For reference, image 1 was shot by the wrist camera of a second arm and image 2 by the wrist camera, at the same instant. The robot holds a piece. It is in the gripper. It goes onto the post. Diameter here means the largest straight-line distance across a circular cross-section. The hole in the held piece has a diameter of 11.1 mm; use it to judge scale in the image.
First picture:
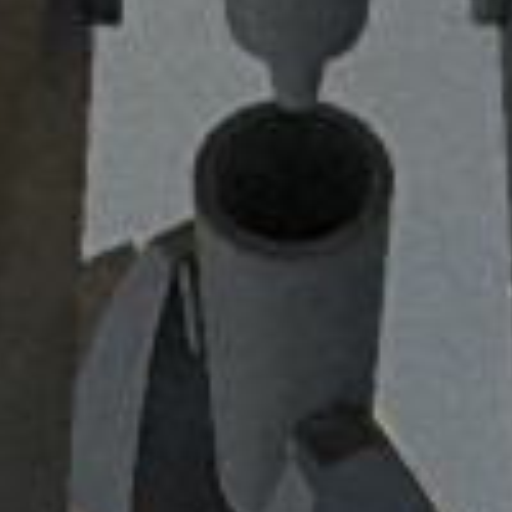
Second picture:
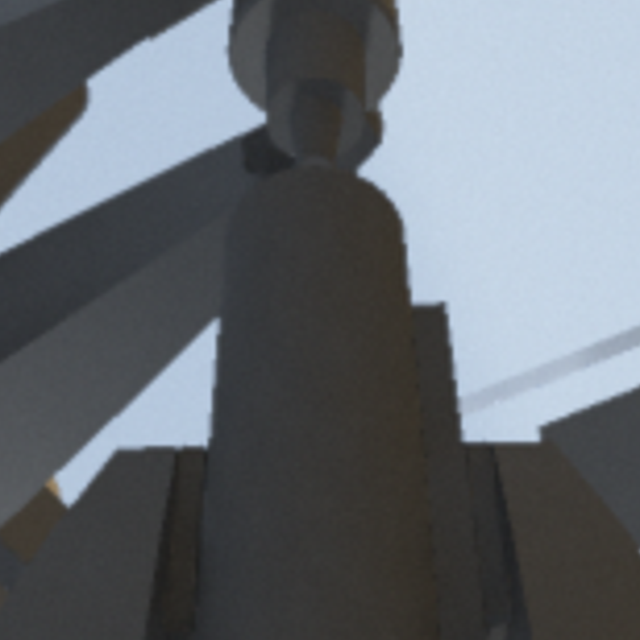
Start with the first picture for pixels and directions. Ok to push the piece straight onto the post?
Yes. It's lined up and straight, so guide it straight on.
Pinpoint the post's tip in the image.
(296, 92)
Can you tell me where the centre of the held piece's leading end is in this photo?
(292, 175)
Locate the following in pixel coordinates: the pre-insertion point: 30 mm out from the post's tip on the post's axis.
(296, 316)
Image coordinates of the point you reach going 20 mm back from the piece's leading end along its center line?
(292, 313)
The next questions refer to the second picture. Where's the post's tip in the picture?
(315, 170)
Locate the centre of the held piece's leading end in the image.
(315, 239)
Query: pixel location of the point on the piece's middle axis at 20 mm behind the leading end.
(316, 414)
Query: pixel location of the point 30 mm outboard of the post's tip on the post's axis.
(315, 417)
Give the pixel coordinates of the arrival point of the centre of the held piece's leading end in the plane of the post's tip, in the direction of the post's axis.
(315, 173)
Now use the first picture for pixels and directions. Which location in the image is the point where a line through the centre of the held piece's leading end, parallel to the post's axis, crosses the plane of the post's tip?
(292, 94)
